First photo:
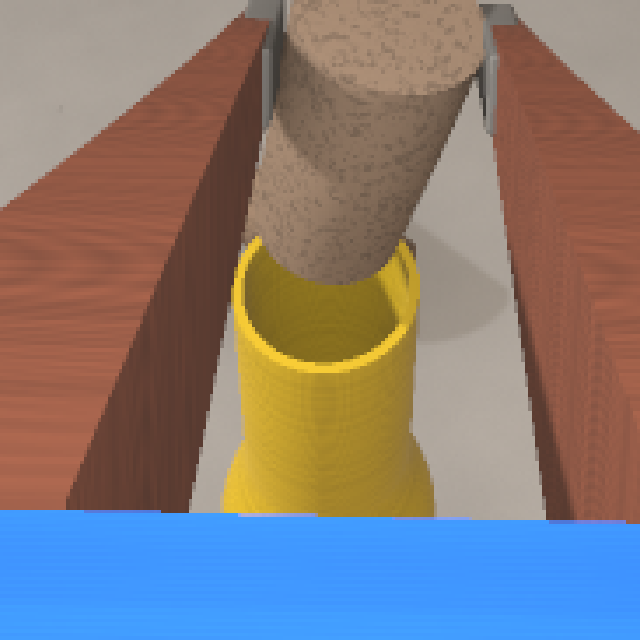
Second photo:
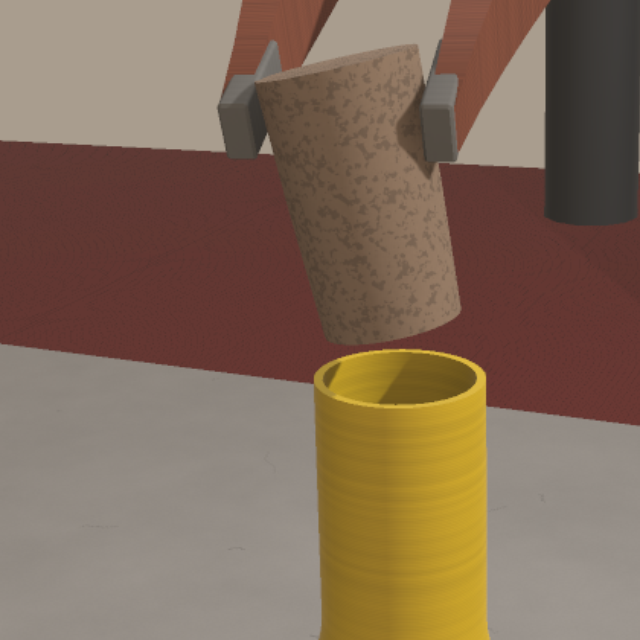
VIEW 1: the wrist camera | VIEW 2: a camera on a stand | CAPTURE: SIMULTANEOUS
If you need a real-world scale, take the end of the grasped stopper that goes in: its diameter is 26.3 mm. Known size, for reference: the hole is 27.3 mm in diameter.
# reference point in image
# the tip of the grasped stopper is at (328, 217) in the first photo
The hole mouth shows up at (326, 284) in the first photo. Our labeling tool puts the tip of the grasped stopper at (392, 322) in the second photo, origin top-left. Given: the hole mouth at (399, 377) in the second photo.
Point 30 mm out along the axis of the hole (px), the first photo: (325, 161)
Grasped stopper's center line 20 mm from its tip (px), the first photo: (353, 136)
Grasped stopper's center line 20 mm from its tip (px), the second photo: (368, 210)
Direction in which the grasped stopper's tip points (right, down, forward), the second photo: [0.23, 0.96, 0.18]
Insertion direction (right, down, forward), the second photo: [0.04, 0.96, 0.26]
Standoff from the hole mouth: 11.6 mm
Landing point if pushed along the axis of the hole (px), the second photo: (393, 385)
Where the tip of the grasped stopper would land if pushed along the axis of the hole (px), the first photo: (328, 262)

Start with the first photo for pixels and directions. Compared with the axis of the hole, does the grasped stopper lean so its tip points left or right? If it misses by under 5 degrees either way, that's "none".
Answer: Left

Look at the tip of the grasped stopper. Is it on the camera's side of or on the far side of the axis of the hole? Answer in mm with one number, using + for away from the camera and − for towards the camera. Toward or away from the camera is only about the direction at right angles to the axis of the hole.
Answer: 4.2

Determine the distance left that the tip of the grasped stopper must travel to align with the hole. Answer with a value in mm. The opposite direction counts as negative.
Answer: 0.4

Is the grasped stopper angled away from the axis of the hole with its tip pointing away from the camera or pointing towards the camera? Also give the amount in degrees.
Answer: 2 degrees away

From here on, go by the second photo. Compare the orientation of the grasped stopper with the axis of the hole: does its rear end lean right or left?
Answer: Left
